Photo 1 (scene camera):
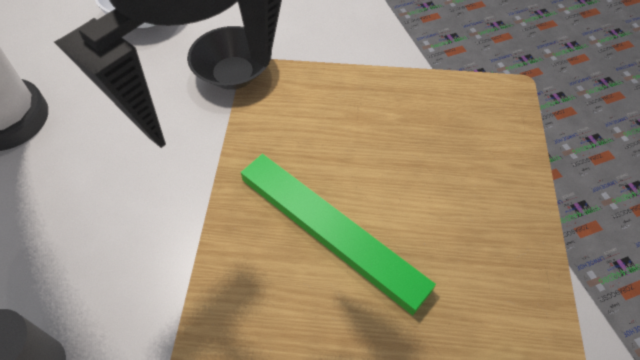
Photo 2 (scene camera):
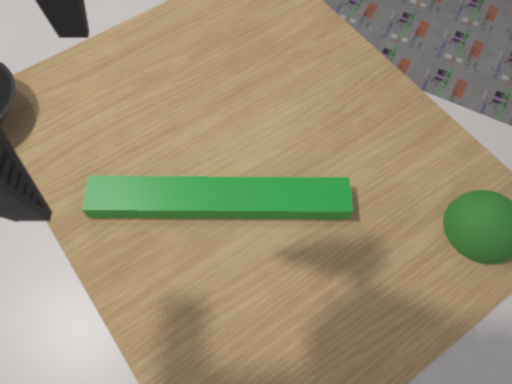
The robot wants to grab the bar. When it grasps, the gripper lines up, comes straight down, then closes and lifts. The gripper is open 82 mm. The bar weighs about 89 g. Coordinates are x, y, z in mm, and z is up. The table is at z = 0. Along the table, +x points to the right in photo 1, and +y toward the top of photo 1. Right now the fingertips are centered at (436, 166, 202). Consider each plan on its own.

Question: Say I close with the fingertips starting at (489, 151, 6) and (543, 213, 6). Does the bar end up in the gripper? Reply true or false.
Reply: true

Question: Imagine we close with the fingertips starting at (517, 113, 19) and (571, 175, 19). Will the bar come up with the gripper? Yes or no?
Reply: No

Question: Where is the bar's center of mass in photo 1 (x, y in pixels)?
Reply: (331, 228)

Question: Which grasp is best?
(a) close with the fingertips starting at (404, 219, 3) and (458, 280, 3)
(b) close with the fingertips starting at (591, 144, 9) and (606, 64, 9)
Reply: (a)

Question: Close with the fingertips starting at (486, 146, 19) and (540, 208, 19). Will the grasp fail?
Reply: Yes.

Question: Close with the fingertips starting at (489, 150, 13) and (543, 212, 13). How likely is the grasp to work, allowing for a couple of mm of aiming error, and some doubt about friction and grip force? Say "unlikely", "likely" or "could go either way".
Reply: could go either way

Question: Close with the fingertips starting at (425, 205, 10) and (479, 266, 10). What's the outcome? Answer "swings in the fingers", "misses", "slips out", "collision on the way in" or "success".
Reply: success

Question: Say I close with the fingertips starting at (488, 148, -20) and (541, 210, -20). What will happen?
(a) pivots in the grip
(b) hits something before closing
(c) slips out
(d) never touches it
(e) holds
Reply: b

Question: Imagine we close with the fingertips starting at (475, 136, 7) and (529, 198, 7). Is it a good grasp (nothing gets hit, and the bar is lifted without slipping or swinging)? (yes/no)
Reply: yes

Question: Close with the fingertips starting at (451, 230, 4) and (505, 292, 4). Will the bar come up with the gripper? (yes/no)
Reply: no
